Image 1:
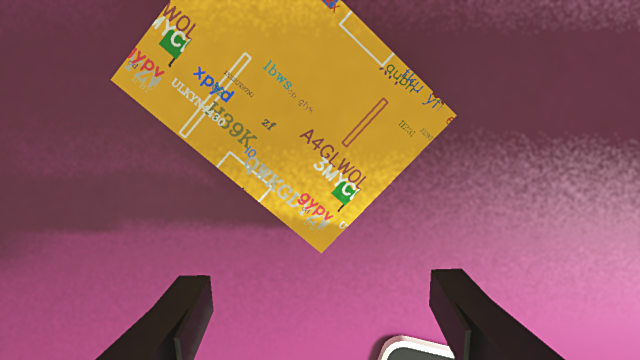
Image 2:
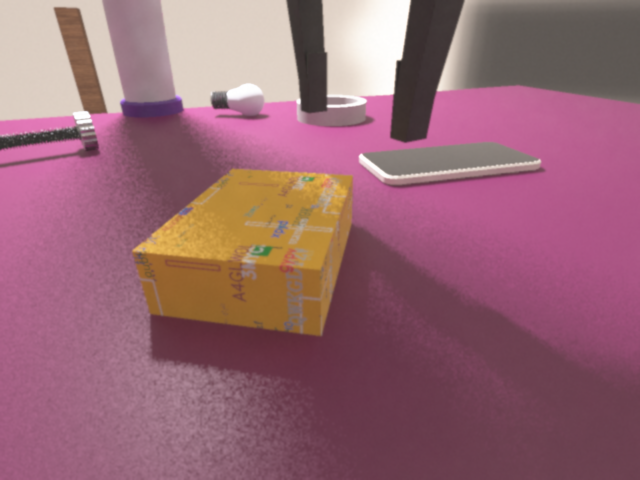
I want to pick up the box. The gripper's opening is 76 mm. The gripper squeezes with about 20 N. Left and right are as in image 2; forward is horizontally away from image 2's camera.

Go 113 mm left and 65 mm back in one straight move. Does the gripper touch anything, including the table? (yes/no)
no
